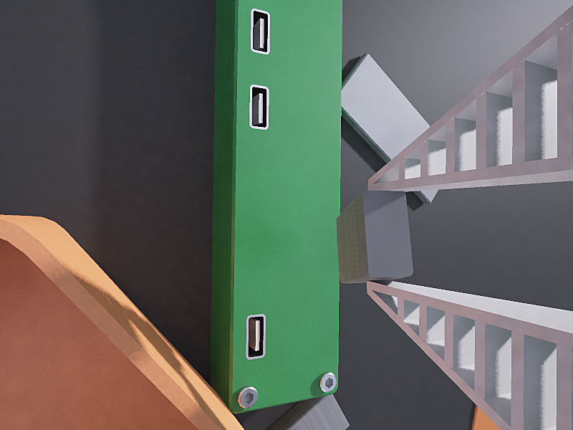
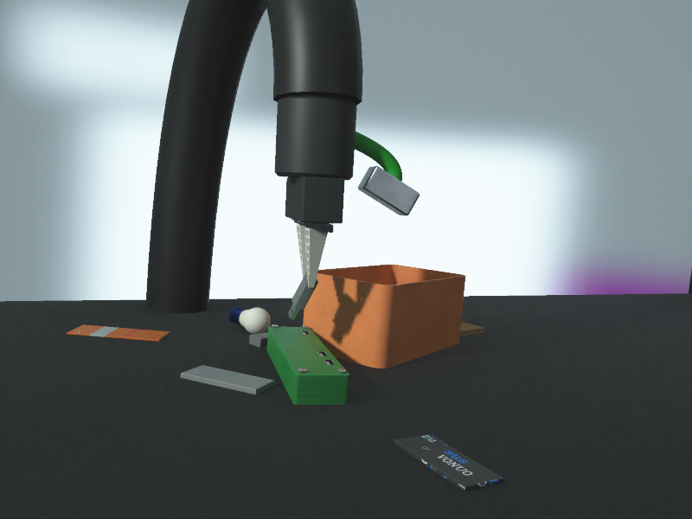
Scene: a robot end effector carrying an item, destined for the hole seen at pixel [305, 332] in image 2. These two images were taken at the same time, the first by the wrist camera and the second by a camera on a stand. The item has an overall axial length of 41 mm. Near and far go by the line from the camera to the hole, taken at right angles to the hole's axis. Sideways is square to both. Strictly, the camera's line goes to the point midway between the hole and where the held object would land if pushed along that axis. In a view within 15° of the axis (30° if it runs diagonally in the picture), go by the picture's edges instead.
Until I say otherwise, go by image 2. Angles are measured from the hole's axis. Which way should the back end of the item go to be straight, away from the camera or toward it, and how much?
Away from the camera, 7 degrees.

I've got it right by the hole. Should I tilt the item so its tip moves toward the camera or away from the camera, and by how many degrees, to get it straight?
Tip toward the camera, 7°

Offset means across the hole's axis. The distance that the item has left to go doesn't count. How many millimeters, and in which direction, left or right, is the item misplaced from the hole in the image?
14 mm, left

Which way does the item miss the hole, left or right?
left

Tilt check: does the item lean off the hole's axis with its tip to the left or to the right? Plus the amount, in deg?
23° left

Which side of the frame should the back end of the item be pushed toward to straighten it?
Left

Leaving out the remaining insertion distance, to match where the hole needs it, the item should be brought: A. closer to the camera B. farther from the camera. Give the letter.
B

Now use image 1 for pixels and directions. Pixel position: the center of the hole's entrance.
(255, 336)

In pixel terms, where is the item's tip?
(344, 253)

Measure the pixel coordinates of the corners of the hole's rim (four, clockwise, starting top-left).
(248, 317), (263, 316), (263, 355), (248, 357)

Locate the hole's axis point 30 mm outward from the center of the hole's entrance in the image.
(299, 367)

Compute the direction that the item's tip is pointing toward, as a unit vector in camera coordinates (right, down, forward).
[-0.07, 0.20, 0.98]

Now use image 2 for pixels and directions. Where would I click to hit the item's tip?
(290, 316)

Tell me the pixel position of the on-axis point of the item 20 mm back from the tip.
(301, 297)

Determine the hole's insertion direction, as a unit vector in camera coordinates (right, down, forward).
[-0.08, 0.99, 0.10]

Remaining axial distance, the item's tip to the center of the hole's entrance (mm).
20 mm

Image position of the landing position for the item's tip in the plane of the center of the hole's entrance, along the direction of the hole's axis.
(289, 339)

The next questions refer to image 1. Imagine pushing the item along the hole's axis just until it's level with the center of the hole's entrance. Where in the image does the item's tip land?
(311, 249)

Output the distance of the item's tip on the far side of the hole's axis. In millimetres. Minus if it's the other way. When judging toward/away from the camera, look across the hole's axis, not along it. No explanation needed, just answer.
9

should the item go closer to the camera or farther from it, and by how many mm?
closer to the camera, 9 mm

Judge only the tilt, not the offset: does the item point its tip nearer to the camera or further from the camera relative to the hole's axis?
further

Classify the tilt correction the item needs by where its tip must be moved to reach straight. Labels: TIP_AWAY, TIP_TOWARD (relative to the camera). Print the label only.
TIP_TOWARD
